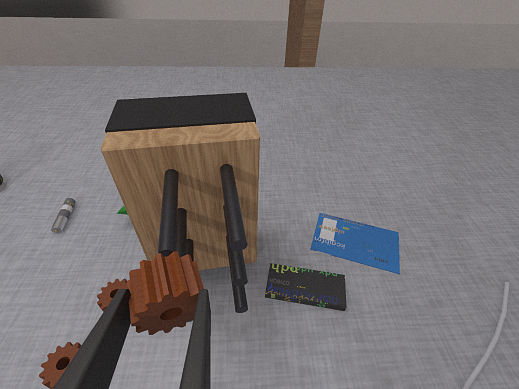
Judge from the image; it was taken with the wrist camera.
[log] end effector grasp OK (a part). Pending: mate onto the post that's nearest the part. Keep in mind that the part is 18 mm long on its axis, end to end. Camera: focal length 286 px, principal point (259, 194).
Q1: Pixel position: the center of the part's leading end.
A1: (163, 274)
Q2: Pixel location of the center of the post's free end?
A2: (166, 255)
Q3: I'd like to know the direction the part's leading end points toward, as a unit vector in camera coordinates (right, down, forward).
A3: [-0.39, -0.63, 0.67]
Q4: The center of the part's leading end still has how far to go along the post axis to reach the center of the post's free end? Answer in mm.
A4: 9 mm
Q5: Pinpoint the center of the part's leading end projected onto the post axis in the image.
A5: (165, 273)
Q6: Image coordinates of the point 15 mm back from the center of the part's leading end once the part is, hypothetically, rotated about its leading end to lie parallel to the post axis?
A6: (161, 308)
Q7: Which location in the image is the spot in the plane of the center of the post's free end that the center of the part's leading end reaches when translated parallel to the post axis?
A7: (164, 255)
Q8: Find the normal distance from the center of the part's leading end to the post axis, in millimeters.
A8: 1 mm
